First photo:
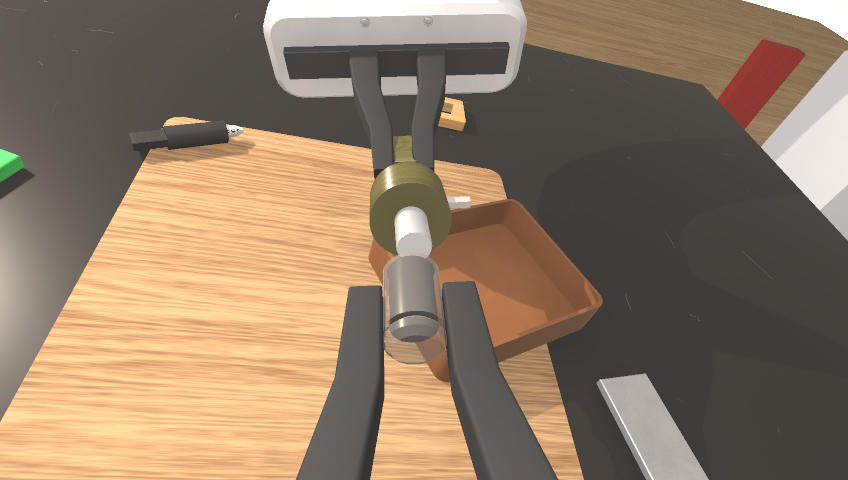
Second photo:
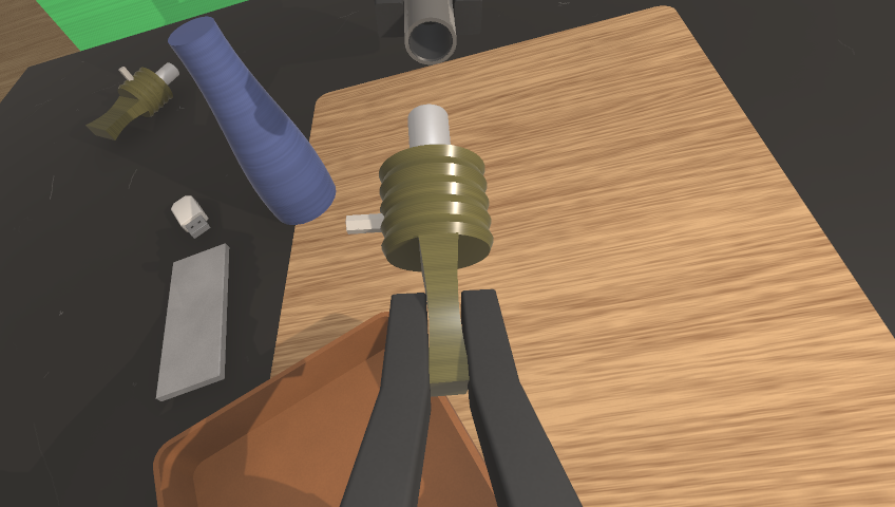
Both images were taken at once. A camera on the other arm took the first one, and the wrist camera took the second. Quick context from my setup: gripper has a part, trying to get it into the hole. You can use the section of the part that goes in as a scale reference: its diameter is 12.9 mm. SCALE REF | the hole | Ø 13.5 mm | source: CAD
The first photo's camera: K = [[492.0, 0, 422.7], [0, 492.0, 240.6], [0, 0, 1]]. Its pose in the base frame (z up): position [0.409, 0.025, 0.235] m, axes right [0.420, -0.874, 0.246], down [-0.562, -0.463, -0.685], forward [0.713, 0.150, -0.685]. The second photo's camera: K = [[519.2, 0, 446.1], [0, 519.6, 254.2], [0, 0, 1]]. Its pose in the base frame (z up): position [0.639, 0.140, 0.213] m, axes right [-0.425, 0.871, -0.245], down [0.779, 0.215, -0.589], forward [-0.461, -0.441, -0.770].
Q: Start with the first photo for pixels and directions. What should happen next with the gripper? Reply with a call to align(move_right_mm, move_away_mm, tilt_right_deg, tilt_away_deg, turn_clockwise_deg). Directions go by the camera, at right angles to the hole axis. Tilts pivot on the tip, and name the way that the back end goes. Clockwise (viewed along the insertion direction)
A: align(-1.8, -11.2, 2, -14, 0)
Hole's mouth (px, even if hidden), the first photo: (410, 272)
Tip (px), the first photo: (414, 247)
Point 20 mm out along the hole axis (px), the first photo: (408, 229)
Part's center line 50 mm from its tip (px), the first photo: (406, 192)
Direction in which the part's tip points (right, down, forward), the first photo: [0.08, 0.48, -0.87]
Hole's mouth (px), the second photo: (430, 42)
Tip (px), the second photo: (427, 116)
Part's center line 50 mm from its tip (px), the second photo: (439, 263)
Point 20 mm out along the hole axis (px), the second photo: (433, 80)
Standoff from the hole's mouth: 23 mm
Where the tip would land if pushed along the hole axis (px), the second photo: (425, 71)
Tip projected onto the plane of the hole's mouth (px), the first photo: (418, 296)
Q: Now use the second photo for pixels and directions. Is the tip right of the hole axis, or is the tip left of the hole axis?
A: Left
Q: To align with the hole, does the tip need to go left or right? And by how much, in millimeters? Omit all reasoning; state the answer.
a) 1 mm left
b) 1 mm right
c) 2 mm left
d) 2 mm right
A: d
